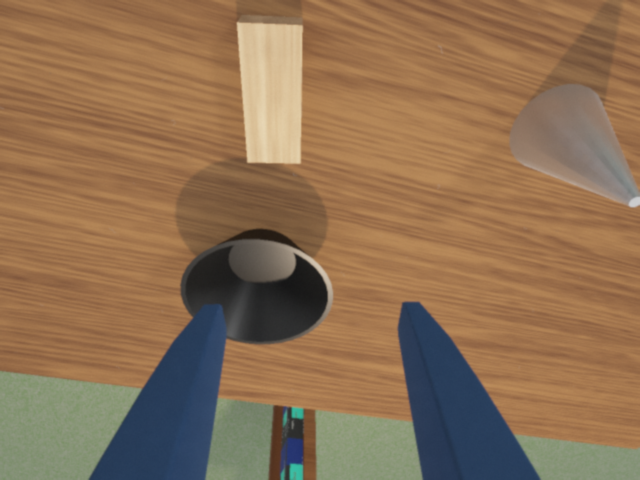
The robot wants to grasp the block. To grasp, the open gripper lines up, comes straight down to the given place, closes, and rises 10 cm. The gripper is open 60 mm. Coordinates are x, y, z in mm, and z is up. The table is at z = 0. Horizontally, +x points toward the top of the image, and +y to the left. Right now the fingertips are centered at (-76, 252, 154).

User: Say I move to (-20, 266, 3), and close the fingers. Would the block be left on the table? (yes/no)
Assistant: no

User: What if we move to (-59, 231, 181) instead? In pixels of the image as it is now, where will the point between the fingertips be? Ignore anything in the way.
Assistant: (391, 351)

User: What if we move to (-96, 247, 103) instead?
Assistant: (321, 260)

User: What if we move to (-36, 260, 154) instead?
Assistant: (284, 223)

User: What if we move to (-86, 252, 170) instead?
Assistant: (313, 373)

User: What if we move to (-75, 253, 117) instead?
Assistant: (308, 245)

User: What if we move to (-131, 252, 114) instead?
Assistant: (313, 326)

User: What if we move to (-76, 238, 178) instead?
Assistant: (360, 377)

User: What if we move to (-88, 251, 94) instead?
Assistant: (314, 234)
